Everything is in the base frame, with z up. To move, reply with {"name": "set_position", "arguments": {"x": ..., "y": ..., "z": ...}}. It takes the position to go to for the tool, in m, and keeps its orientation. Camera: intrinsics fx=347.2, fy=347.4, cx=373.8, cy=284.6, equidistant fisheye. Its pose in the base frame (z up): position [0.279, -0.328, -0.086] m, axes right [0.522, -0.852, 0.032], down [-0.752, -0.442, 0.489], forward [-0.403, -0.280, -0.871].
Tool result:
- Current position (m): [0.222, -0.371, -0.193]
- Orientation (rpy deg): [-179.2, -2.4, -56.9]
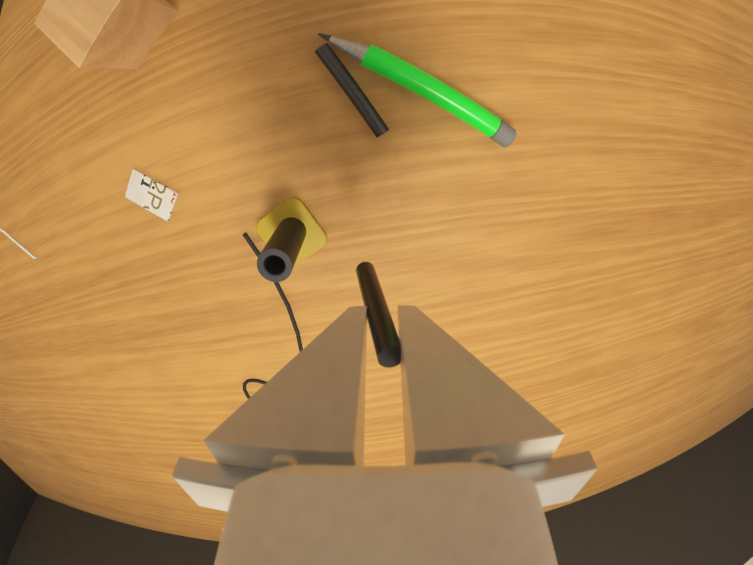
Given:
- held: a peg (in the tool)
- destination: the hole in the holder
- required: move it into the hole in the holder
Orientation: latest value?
[-179.2, -2.4, -56.9]
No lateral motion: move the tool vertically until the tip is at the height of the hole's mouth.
{"name": "set_position", "arguments": {"x": 0.222, "y": -0.371, "z": -0.202}}
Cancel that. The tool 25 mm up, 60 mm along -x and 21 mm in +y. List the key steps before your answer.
Now at [0.222, -0.371, -0.193]
Move by [-0.060, 0.021, 0.025]
x: 0.222 - 0.060 = 0.162
y: -0.371 + 0.021 = -0.350
z: -0.193 + 0.025 = -0.168
Answer: {"name": "set_position", "arguments": {"x": 0.162, "y": -0.350, "z": -0.168}}
